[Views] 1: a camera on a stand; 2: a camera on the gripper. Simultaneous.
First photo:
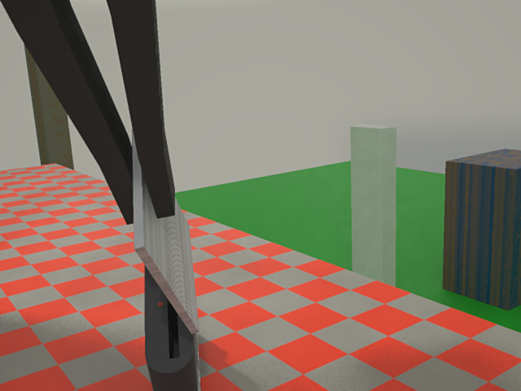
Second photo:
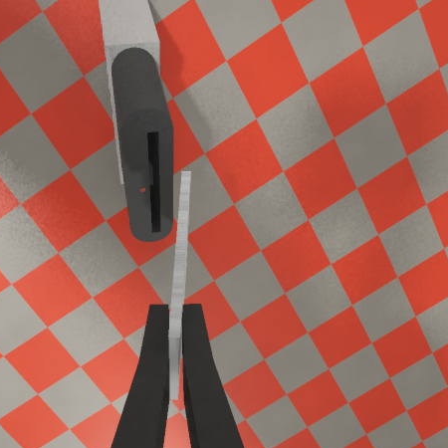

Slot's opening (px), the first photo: (172, 303)
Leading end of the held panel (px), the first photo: (190, 276)
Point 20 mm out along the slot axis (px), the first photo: (168, 275)
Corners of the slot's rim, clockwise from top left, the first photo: (165, 256), (174, 255), (179, 357), (169, 358)
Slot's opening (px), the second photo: (154, 188)
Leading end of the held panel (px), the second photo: (184, 221)
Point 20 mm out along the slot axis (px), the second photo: (162, 223)
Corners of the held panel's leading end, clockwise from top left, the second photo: (181, 170), (190, 170), (186, 260), (179, 260)
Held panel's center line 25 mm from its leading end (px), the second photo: (180, 276)
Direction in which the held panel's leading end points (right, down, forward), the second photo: [0.08, -0.84, 0.53]
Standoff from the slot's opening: 19 mm
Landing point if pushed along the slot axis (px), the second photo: (176, 187)
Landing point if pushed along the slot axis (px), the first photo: (192, 302)
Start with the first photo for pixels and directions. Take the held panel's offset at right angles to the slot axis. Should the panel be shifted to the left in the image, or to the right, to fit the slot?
It should be shifted to the left.
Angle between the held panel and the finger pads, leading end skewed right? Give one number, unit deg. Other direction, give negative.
+4
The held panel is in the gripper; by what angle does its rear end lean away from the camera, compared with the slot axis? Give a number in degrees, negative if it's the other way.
-4
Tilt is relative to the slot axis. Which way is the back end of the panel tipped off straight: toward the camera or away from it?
The back end is tipped toward the camera.
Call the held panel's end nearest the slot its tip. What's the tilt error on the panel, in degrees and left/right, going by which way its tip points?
13° right
